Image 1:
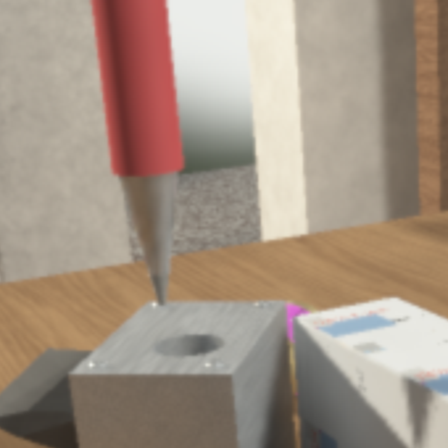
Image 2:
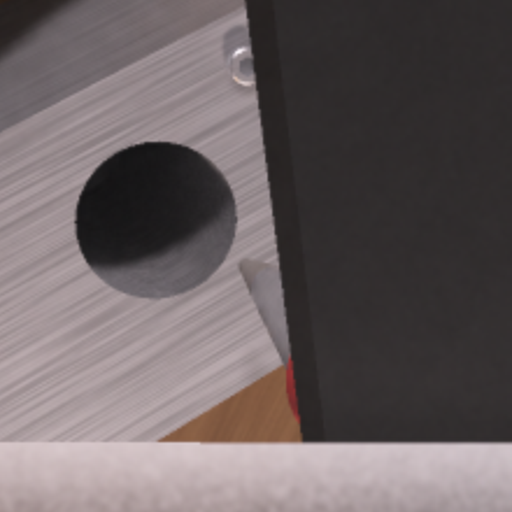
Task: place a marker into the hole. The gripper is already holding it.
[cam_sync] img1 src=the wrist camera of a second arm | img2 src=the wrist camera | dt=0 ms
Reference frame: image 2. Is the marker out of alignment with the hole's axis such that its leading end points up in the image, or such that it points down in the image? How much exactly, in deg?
0.0 degrees
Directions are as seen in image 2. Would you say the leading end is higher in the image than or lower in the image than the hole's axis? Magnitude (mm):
Lower, 2.7 mm
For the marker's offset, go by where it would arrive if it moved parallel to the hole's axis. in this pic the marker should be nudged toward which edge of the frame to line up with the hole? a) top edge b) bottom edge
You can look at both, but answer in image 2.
a
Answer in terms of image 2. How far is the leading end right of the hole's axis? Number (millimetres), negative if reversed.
+5.5
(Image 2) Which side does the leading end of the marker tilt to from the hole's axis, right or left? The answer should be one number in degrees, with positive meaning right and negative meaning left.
0.0
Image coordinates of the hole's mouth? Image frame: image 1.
(189, 345)
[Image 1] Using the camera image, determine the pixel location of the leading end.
(162, 305)
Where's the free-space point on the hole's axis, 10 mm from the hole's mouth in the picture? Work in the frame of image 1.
(185, 305)
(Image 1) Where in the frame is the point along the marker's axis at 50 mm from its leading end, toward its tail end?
(139, 89)
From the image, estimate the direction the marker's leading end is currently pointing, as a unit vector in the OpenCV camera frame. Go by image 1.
[0.07, 0.92, 0.39]
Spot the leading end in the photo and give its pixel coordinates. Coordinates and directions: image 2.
(246, 265)
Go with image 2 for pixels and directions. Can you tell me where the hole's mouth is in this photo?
(158, 221)
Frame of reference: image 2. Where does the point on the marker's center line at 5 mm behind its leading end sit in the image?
(263, 279)
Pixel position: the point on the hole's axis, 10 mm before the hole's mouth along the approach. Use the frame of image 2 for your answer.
(188, 248)
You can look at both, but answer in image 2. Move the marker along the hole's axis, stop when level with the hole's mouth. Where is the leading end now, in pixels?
(210, 235)
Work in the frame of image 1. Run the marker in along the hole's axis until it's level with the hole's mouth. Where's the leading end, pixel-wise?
(167, 350)
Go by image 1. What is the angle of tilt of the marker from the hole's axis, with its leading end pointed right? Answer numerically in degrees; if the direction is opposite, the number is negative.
0.0
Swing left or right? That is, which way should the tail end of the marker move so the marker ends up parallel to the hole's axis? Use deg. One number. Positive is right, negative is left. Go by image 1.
0.0
